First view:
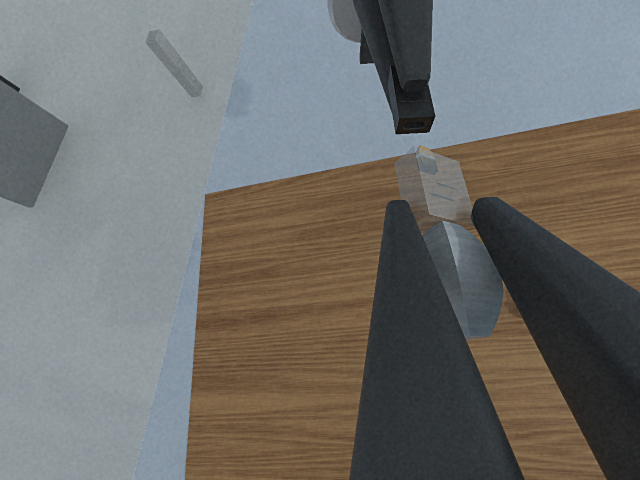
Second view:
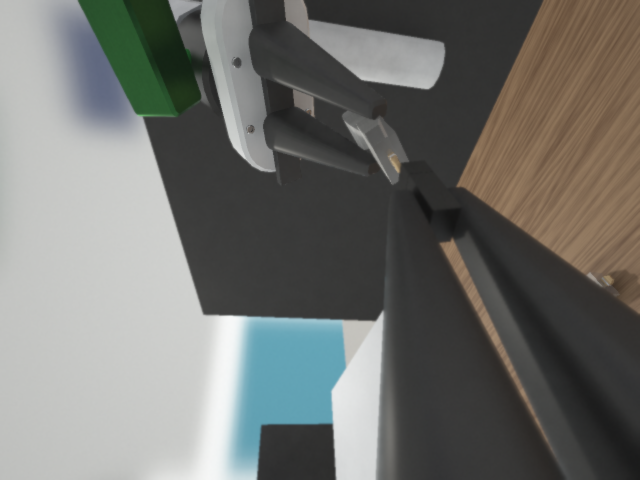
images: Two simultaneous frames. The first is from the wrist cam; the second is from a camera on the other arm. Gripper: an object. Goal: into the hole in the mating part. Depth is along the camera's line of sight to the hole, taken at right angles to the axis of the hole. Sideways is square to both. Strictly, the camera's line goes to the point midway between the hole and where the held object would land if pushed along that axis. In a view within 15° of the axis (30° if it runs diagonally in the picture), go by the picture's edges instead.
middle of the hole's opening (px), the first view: (414, 125)
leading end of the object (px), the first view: (423, 147)
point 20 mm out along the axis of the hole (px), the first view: (424, 177)
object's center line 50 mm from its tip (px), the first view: (461, 308)
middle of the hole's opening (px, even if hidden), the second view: (409, 178)
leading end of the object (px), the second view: (399, 167)
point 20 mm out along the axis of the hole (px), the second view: (390, 149)
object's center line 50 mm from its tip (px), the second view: (361, 117)
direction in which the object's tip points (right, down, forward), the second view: [0.15, 0.63, -0.76]
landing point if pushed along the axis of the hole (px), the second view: (409, 181)
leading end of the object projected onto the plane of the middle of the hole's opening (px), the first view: (418, 125)
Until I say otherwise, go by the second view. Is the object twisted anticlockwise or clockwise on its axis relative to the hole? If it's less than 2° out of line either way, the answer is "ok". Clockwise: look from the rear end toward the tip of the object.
clockwise
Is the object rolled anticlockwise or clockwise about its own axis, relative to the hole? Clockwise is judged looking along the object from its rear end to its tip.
clockwise
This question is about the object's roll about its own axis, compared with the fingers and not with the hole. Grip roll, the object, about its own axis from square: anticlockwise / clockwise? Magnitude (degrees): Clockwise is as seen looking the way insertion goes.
clockwise, 29°
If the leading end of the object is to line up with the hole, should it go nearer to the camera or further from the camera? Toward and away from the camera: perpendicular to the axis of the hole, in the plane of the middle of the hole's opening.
nearer
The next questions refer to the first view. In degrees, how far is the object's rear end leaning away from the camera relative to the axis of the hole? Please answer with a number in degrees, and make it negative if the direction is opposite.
-2
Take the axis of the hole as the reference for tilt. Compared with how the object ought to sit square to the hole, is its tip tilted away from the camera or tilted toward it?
Away from the camera
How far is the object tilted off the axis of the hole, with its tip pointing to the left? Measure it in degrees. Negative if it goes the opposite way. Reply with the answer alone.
2
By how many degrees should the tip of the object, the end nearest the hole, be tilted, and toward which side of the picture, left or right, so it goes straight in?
2° to the right
